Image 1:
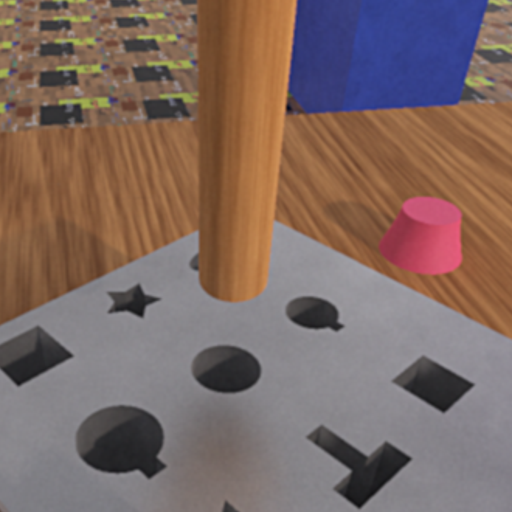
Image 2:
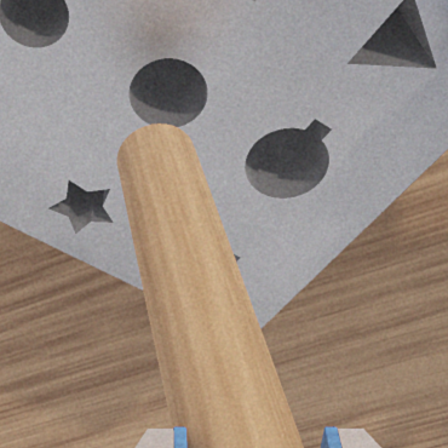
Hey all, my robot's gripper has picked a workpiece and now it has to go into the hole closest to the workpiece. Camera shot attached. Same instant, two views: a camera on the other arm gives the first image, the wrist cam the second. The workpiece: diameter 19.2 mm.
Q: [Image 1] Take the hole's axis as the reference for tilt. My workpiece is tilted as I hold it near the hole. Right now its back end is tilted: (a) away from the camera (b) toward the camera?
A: b
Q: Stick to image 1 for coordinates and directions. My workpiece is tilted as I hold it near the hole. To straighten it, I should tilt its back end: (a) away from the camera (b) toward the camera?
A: a
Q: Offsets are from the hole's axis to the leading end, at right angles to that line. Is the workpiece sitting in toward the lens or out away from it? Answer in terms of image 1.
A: out
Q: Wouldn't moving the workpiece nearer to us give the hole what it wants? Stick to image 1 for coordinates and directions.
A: Yes
